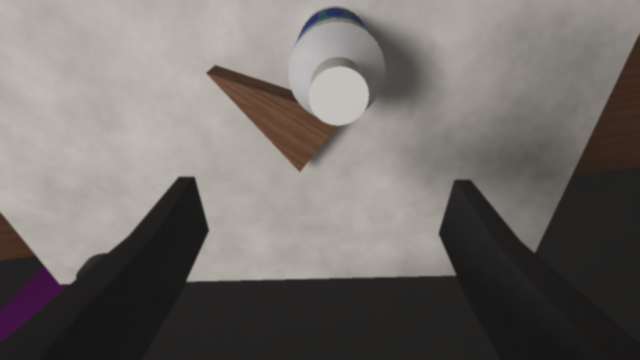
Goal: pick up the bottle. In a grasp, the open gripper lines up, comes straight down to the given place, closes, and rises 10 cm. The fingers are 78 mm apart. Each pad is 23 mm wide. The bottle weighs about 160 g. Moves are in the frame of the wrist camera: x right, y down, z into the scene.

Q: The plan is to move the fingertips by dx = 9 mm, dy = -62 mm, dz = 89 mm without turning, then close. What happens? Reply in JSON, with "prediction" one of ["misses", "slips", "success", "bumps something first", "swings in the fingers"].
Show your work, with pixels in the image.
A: Open fingertips: (273, 90) and (401, 92)
Their height above the table: 78 mm
Way in: clear.
The fingers overlap it by 44 mm from their tips.
Width at the pads: 53 mm
Once gripped, the pads press on it head-on.
Weight: about 160 g
Center of mass: (335, 60), 10 mm horizontally from the middle of where it's gripped
The pads can hold that.
Answer: {"prediction": "success"}

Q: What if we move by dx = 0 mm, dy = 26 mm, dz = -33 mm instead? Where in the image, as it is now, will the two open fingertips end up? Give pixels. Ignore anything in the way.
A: (146, 339) and (507, 346)
